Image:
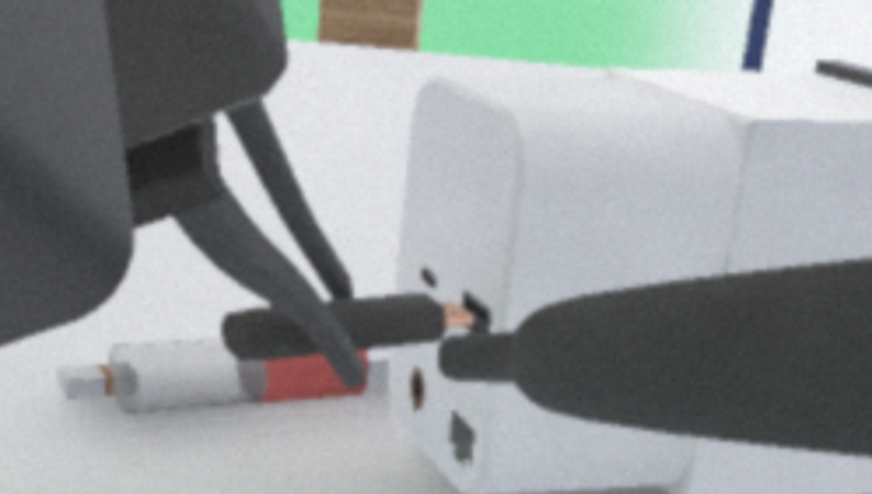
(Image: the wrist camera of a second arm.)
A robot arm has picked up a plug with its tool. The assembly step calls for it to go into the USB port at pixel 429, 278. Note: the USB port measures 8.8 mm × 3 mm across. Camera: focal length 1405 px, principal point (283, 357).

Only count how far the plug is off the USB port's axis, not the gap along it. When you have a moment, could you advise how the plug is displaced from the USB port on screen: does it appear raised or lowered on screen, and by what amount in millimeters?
Lowered, 7 mm

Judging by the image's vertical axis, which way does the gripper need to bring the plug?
Up

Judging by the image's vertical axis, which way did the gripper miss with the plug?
Down

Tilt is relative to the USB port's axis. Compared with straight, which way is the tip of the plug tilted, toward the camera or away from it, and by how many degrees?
Away from the camera, 12°

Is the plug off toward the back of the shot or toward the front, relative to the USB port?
Toward the front

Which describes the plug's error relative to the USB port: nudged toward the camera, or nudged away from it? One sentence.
It's nudged toward the camera.

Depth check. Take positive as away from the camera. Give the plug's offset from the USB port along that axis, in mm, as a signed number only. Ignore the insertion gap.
-28

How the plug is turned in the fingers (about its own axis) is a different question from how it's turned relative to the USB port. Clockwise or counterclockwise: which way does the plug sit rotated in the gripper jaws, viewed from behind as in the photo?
Counterclockwise

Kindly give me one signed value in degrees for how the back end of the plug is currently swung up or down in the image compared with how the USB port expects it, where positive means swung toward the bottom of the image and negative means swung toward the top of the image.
+4°
